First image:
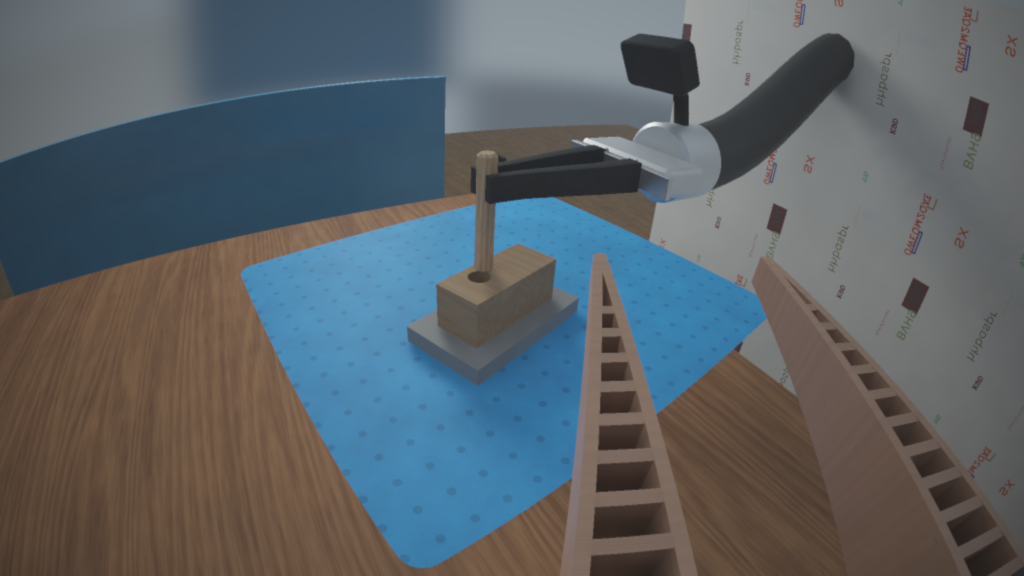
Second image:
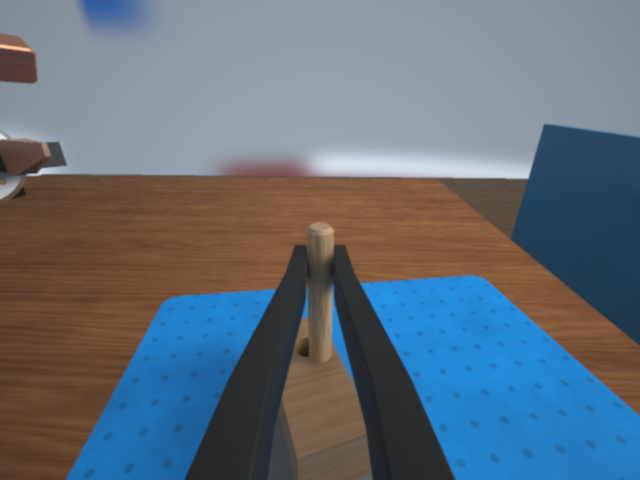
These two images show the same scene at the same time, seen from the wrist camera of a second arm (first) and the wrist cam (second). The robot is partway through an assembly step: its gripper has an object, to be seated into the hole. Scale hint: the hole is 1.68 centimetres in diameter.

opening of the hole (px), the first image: (479, 276)
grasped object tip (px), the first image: (483, 269)
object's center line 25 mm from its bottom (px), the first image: (484, 238)
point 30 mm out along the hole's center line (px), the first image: (480, 238)
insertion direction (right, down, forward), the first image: [-0.05, 0.86, 0.52]
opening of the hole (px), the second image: (307, 347)
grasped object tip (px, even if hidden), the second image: (320, 356)
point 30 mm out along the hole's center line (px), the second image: (306, 309)
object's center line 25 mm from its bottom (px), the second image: (320, 324)
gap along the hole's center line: 0.2 mm
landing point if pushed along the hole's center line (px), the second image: (320, 356)
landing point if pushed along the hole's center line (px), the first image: (483, 269)
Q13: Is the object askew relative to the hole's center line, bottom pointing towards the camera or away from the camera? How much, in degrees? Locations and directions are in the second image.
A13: 0.0 degrees
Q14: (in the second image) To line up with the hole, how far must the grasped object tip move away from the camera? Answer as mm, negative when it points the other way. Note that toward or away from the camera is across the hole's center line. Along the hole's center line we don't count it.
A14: 8.2
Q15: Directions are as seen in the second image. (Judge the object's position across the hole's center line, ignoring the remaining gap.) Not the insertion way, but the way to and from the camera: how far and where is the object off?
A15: 8.2 mm too close to the camera
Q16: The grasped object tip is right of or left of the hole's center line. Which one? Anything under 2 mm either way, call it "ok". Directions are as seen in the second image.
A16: right
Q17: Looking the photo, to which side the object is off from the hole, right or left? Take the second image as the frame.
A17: Right
